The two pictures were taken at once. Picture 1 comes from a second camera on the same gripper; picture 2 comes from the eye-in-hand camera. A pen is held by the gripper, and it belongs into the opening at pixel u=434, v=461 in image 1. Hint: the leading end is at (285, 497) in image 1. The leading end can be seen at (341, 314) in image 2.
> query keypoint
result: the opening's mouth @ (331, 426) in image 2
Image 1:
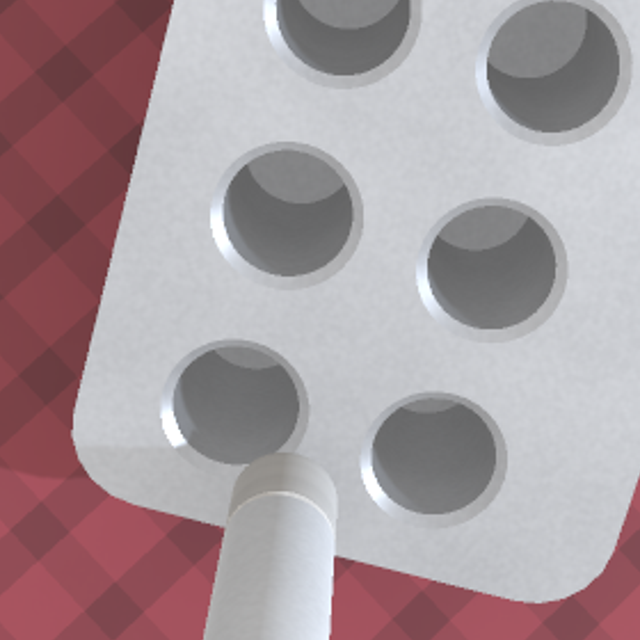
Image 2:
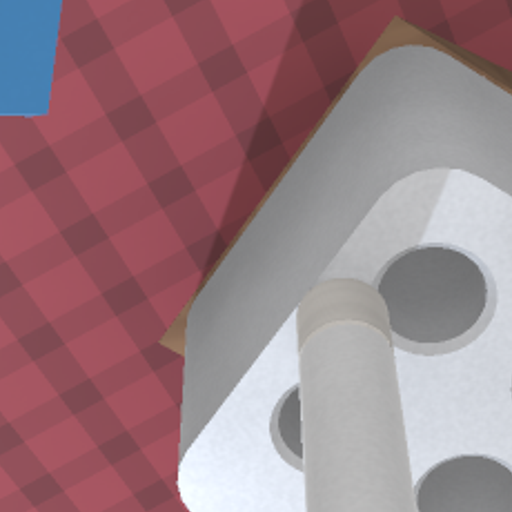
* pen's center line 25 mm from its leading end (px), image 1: (270, 608)
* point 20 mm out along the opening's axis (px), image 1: (439, 543)
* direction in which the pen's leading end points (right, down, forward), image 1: [0.00, -0.28, 0.96]
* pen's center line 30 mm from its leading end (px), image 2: (355, 456)
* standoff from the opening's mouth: 0.1 mm
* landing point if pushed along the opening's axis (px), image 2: (341, 313)
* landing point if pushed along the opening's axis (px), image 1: (285, 497)
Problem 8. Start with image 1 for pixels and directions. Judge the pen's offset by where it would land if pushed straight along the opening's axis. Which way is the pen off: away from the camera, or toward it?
away
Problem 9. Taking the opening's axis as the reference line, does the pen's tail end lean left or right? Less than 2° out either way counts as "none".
none
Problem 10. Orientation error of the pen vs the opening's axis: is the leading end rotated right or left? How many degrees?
0.0°
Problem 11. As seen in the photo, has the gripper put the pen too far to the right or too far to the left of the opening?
It has put it too far to the left.
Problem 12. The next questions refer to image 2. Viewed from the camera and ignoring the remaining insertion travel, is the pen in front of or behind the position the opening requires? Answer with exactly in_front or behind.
in_front
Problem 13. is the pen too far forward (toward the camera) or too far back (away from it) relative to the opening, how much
too far forward, 15.7 mm
